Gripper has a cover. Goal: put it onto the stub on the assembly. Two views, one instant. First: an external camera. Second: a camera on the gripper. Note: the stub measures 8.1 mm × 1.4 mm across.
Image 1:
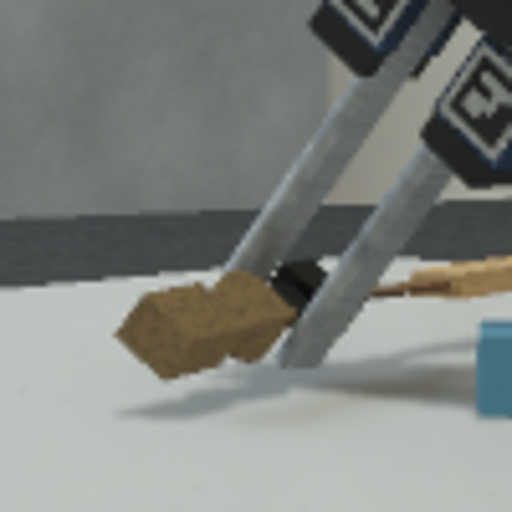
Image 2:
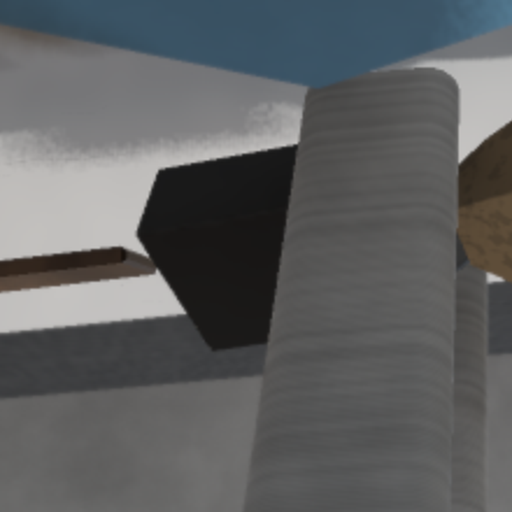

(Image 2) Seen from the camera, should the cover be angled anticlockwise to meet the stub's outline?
Yes
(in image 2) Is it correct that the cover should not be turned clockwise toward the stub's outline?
Yes
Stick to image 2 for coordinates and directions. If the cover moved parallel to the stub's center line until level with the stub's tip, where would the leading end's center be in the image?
[137, 267]
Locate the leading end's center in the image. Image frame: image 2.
[184, 262]
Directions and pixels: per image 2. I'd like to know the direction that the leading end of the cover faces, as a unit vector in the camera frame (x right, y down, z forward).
[-0.96, 0.15, 0.25]
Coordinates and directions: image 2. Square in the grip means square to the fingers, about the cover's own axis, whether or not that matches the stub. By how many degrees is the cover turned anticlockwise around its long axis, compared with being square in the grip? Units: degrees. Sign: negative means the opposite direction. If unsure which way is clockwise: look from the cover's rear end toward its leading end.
+1
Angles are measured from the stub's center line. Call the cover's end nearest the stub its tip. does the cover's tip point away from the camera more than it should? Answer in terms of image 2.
yes
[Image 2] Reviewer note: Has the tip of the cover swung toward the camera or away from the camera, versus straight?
The tip has swung 10° away from the camera.
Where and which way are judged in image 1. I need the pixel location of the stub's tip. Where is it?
[333, 298]
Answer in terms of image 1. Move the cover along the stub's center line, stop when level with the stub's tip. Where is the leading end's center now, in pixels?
[338, 294]
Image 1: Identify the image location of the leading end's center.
[327, 296]
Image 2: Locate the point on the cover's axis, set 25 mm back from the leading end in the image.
[473, 215]
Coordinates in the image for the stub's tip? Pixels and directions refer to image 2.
[142, 260]
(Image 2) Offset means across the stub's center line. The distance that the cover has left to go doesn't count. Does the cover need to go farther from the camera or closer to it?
Farther from the camera, by 1.4 mm.
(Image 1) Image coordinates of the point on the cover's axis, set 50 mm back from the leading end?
[214, 323]
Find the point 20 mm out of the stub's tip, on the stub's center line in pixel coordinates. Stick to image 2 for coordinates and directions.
[377, 232]
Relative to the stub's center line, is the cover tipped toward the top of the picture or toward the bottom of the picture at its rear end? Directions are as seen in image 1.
Down
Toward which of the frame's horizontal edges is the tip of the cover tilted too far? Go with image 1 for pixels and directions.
Toward the top edge
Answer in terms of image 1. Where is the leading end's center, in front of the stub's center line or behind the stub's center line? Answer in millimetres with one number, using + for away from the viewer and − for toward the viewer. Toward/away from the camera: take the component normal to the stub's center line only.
-1.4
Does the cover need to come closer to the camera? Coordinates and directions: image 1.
No.
